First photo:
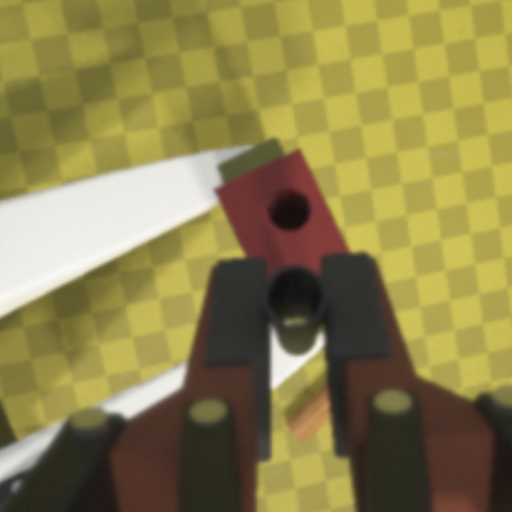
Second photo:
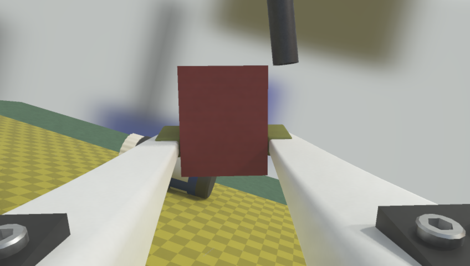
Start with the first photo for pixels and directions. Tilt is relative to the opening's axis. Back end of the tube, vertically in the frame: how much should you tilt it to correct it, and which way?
6°, down

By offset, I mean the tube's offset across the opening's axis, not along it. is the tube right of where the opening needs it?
yes

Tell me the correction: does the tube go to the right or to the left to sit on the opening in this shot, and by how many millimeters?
To the left, 1.8 millimeters

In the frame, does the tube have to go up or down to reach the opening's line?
It has to go up in the frame.

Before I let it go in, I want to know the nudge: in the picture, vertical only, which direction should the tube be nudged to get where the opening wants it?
Up
